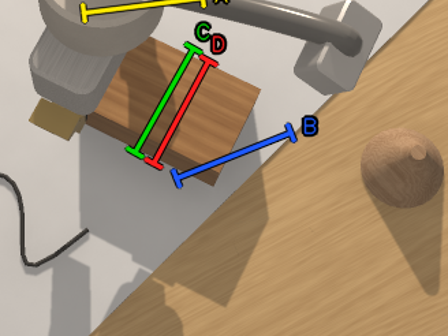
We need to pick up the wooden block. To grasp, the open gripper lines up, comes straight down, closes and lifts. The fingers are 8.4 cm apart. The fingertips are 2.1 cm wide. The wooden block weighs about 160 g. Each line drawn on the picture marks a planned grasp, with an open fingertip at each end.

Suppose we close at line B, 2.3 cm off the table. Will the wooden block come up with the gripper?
No
